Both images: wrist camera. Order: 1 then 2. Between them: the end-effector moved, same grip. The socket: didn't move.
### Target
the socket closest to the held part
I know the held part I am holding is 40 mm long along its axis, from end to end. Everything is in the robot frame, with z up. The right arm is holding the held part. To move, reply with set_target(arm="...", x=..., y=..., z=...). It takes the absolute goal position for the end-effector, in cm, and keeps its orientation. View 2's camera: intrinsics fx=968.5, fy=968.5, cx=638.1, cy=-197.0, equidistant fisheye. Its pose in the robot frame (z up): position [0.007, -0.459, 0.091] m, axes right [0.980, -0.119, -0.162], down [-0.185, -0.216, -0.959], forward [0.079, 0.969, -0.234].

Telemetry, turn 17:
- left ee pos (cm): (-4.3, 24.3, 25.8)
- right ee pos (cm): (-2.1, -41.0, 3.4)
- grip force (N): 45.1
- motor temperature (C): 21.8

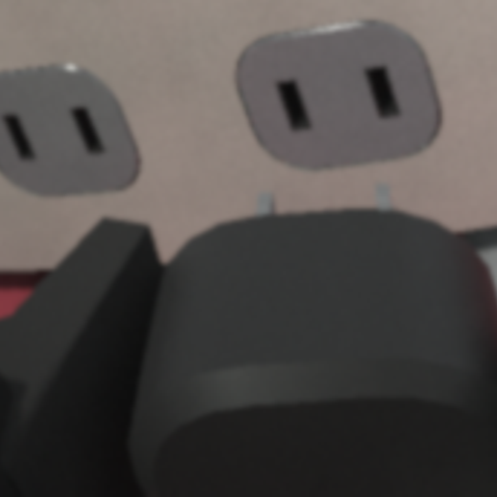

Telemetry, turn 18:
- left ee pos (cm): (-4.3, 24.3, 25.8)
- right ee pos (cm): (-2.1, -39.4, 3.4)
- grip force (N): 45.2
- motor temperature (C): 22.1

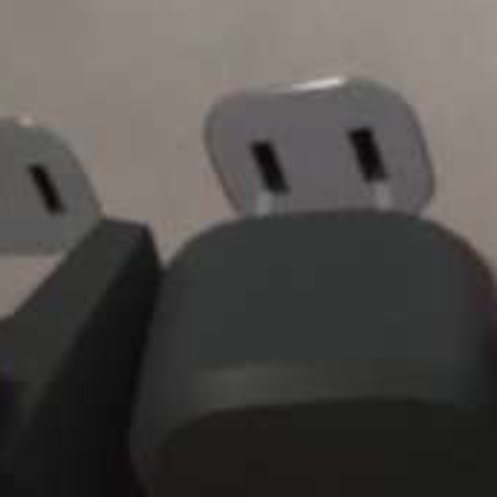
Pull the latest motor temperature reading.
22.1 C

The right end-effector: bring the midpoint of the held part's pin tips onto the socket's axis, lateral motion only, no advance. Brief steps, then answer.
Now at (-2.1, -39.4, 3.4)
Move by (-0.4, 0.0, -0.1)
x: -2.1 - 0.4 = -2.5
y: -39.4 + 0.0 = -39.4
z: 3.4 - 0.1 = 3.3
=> set_target(arm="right", x=-2.5, y=-39.4, z=3.3)
